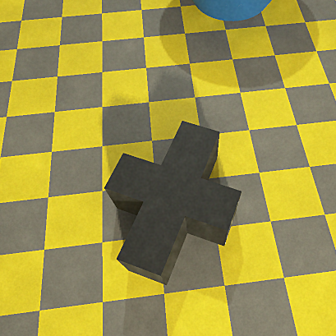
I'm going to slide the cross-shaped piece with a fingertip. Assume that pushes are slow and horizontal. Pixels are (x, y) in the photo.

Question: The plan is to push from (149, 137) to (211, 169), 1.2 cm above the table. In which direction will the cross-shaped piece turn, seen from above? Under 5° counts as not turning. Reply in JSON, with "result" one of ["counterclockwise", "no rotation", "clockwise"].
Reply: {"result": "clockwise"}
